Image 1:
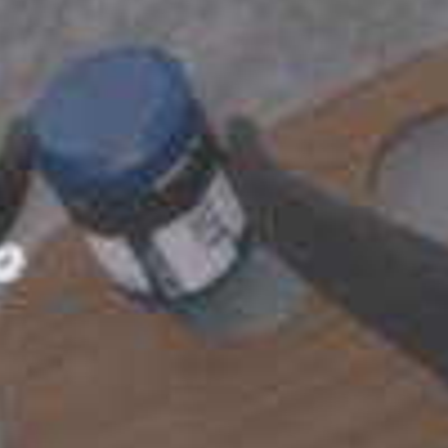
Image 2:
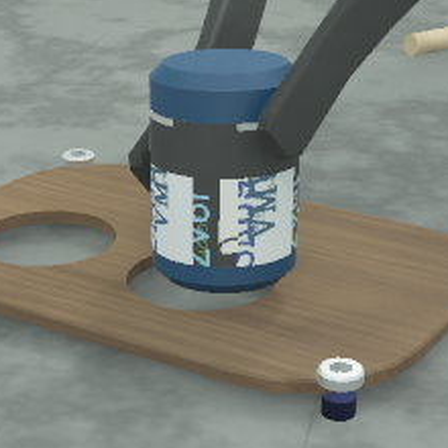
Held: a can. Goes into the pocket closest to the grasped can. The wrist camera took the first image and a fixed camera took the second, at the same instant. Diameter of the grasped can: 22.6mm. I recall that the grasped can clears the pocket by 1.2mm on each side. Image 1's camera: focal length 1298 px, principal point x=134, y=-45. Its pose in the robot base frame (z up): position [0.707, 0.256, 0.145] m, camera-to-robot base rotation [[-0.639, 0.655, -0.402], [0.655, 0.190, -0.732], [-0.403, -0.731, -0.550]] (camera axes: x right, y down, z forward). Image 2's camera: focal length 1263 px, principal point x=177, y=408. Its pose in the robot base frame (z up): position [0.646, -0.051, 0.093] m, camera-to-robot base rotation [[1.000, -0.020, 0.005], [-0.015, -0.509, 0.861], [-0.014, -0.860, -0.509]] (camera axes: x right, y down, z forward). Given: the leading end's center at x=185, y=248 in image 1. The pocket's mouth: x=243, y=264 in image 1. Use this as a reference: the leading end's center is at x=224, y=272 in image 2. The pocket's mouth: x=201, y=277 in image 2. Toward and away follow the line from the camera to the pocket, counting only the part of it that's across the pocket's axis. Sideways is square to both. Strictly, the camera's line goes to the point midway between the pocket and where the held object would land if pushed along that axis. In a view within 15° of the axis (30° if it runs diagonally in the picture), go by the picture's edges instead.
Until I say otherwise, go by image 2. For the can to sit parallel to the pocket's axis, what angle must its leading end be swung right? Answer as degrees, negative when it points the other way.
0
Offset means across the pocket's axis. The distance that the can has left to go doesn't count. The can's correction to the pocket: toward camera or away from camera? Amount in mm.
Away from camera, 7 mm.
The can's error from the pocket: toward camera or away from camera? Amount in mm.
Toward camera, 7 mm.
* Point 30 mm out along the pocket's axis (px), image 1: x=160, y=125
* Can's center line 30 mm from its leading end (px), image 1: x=108, y=114
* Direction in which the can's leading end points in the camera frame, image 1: [0.36, 0.71, 0.60]
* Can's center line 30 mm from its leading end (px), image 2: x=225, y=80
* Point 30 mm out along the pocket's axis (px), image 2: x=200, y=97
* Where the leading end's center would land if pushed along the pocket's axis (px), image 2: x=224, y=294
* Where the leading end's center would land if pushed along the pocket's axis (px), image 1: x=195, y=264
